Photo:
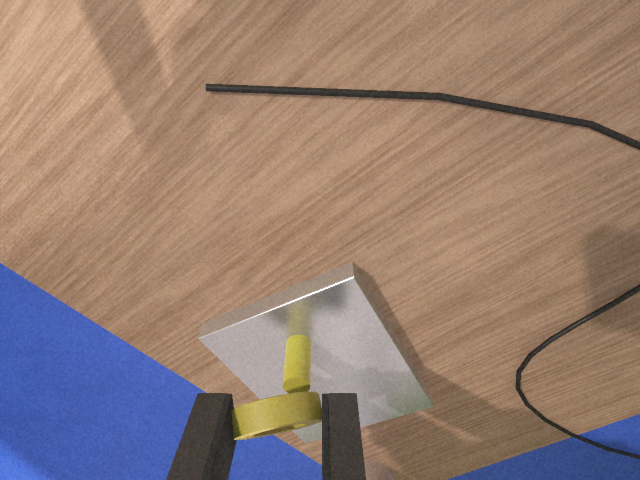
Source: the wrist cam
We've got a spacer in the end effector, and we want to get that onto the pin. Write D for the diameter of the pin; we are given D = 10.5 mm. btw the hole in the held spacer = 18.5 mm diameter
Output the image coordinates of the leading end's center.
(276, 402)
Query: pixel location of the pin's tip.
(296, 386)
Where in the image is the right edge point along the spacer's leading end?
(318, 393)
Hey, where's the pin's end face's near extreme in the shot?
(297, 377)
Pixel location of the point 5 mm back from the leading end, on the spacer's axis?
(278, 417)
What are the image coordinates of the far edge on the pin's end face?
(295, 394)
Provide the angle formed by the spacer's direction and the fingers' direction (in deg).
38 deg
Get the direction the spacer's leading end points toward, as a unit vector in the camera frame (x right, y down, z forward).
[-0.20, -0.86, 0.47]
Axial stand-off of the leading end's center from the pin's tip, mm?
7.7 mm
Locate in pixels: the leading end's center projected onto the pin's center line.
(295, 404)
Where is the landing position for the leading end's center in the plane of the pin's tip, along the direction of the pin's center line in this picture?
(277, 384)
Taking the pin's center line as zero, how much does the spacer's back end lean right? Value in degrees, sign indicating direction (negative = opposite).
14
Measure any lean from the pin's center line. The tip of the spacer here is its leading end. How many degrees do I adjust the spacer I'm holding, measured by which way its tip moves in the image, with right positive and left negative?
14°
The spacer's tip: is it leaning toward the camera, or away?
toward
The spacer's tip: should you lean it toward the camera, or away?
away
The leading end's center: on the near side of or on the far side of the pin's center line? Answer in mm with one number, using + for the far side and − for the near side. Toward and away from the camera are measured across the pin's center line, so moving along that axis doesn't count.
-0.8
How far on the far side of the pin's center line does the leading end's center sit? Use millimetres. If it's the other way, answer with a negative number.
-0.8
